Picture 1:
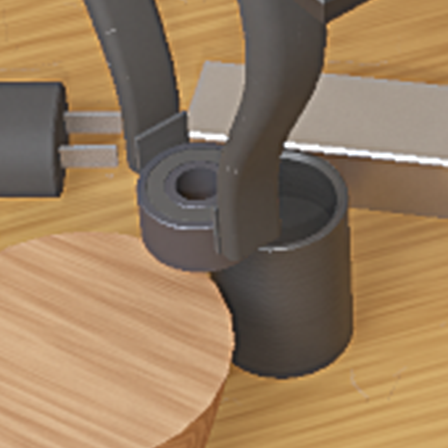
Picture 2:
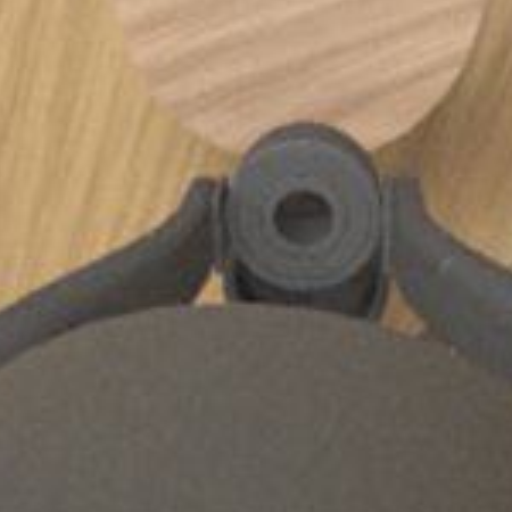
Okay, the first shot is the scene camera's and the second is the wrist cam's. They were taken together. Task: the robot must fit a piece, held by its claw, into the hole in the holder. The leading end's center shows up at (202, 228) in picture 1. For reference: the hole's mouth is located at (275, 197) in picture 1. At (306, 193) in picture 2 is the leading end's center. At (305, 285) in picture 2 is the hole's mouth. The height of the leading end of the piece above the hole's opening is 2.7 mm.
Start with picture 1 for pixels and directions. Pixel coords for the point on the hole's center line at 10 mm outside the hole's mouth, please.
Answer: (273, 166)
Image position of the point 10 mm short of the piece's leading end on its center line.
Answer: (199, 196)
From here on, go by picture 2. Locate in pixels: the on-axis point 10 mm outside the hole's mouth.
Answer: (303, 306)
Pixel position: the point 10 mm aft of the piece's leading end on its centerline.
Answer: (304, 210)
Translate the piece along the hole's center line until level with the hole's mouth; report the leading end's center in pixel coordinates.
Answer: (307, 188)
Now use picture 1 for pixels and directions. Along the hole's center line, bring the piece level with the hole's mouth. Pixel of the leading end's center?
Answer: (203, 236)
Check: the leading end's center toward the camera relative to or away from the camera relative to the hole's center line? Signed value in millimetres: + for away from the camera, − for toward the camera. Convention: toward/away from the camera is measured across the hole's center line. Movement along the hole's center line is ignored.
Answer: -10.9
